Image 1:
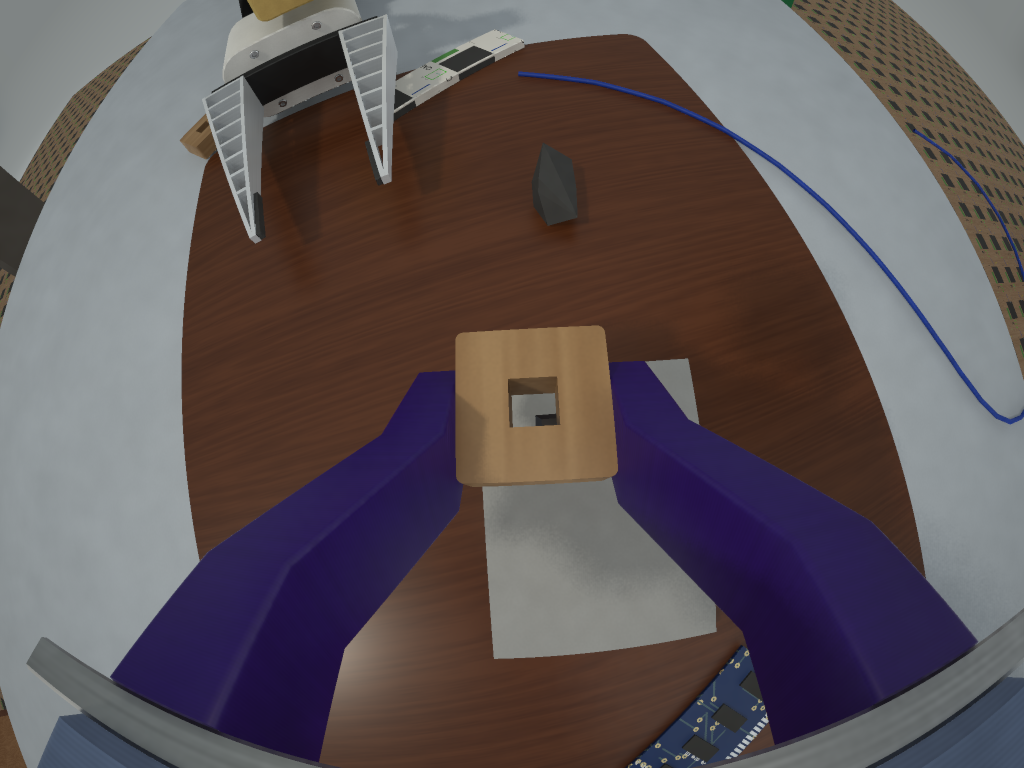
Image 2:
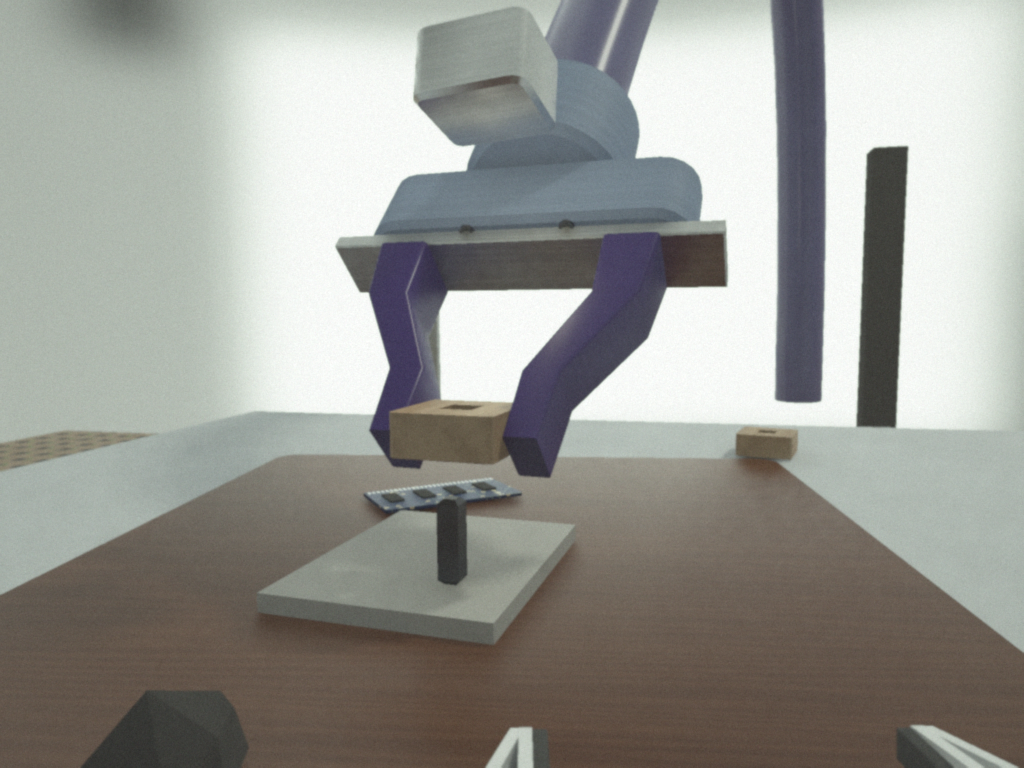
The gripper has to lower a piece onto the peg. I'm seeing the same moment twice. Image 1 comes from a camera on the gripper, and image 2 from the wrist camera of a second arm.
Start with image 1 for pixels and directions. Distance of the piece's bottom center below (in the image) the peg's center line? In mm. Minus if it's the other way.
0

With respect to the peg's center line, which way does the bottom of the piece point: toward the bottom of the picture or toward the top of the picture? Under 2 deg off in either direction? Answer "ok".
ok

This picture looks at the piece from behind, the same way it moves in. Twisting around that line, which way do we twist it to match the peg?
Counterclockwise.
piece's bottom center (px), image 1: (534, 415)
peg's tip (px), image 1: (549, 425)
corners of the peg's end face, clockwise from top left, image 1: (541, 419), (555, 418), (557, 432), (542, 433)
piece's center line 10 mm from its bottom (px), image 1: (533, 404)
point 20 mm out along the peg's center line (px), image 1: (551, 406)
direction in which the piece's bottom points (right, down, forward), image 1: [0.06, 0.28, 0.96]
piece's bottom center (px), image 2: (462, 451)
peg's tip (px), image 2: (451, 497)
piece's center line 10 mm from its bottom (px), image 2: (461, 415)
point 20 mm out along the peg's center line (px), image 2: (450, 426)
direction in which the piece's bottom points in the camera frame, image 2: [0.01, 1.00, 0.10]
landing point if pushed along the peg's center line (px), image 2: (463, 498)
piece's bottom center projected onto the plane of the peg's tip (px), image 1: (534, 426)
